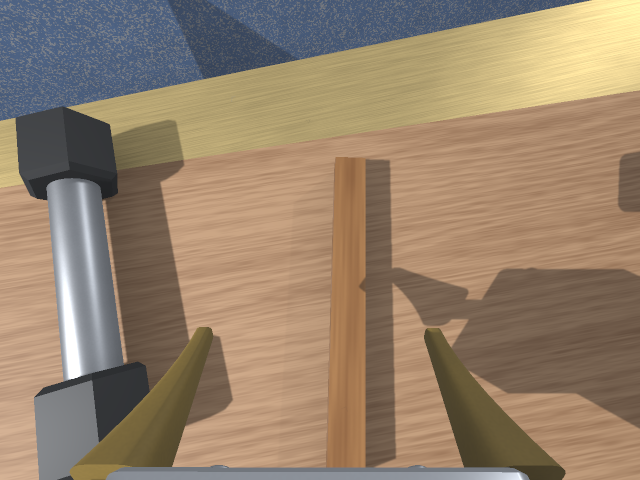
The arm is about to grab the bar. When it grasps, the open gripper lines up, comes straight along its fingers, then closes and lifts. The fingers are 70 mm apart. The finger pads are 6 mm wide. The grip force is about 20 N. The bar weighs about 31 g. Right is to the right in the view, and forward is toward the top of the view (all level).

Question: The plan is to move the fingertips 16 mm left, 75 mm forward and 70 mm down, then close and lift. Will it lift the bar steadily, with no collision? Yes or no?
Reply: No

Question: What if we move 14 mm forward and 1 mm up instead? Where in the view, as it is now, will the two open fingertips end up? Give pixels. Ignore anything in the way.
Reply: [215, 290] and [421, 290]

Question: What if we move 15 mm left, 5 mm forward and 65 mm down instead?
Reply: [223, 318] and [356, 319]

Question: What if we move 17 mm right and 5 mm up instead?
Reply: [262, 333] and [483, 333]

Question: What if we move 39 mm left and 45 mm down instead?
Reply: [159, 330] and [310, 330]
